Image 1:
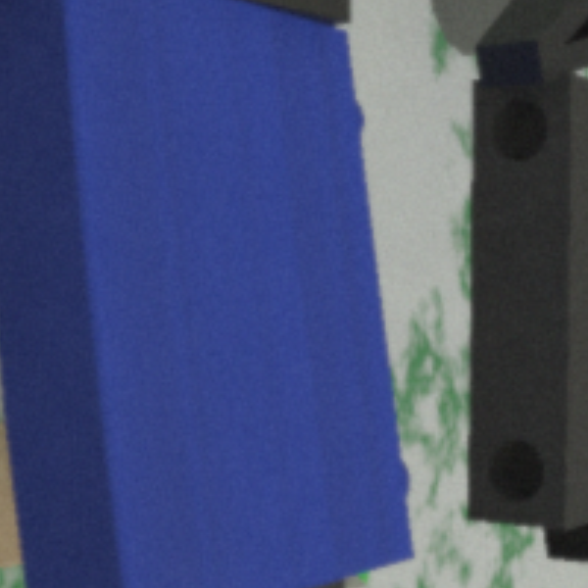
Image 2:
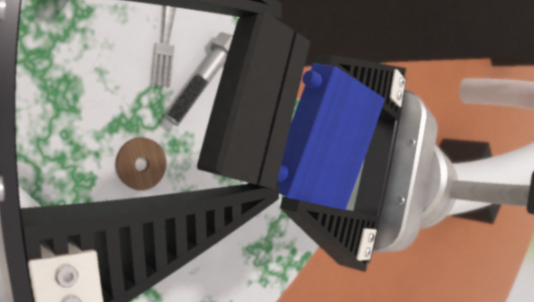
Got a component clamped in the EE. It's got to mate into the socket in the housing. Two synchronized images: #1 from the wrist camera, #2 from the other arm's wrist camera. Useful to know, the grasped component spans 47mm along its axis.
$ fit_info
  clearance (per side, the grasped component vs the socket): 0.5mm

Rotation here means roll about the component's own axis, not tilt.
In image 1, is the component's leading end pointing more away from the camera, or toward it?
away
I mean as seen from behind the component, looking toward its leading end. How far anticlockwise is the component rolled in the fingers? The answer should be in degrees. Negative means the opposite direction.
9
